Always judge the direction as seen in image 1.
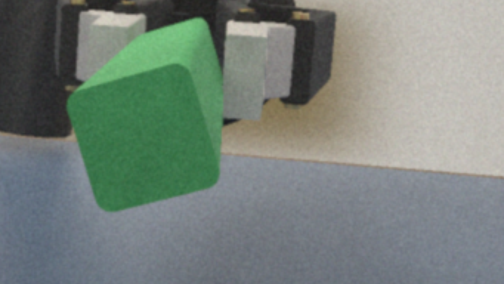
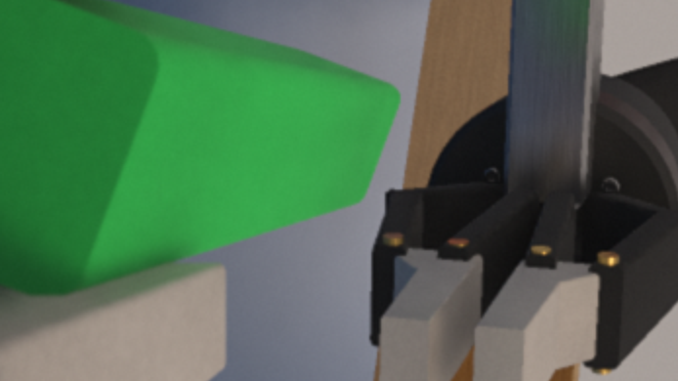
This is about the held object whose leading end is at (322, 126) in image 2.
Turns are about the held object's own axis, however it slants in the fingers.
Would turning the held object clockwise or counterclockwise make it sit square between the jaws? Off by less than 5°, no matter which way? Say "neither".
clockwise
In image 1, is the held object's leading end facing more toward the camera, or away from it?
toward
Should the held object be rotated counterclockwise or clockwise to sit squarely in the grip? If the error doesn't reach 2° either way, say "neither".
clockwise
